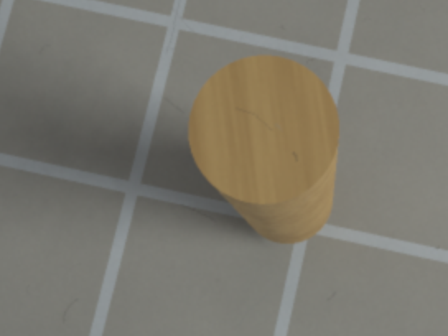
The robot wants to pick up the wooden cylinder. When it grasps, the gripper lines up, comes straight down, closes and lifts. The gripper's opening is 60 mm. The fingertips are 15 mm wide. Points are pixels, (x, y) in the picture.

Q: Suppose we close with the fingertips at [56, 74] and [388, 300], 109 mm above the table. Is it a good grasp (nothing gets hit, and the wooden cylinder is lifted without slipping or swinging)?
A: No
